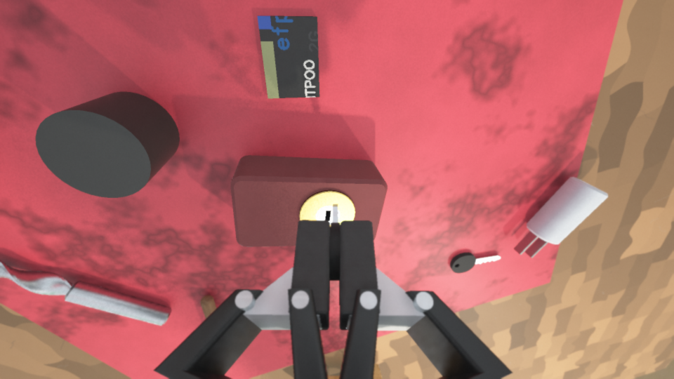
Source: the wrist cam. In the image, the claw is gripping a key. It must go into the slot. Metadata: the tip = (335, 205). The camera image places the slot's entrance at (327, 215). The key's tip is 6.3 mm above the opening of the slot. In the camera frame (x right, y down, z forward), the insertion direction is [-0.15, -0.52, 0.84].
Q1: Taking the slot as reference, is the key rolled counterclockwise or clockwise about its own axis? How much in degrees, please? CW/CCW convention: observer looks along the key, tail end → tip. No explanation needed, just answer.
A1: 6° counterclockwise
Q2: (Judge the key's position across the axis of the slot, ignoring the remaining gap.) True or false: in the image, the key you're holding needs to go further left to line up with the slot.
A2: True
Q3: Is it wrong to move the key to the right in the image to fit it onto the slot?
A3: Yes
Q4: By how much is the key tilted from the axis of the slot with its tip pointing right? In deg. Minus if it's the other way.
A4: 8
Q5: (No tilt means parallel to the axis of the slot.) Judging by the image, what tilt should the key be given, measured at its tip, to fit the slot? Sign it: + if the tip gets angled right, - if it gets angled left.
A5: -8°
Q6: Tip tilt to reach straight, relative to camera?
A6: 5° toward the camera.
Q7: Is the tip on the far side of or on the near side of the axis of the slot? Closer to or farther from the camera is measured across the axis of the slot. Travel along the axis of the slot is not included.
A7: Near side
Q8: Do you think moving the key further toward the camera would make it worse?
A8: Yes
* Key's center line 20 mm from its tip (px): (335, 231)
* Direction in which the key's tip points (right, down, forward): [0.00, -0.47, 0.88]
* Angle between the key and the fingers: 25°
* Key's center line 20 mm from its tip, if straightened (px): (342, 234)
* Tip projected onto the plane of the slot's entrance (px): (333, 198)
